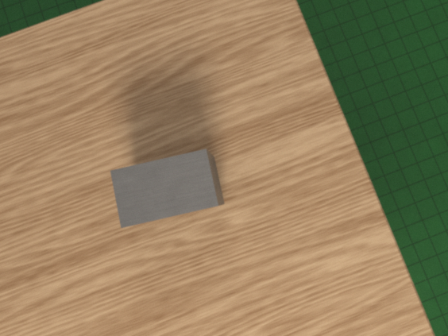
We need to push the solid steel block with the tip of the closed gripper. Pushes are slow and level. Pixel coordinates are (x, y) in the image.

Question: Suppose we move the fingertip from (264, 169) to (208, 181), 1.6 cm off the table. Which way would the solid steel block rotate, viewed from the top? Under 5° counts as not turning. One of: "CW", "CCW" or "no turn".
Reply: no turn
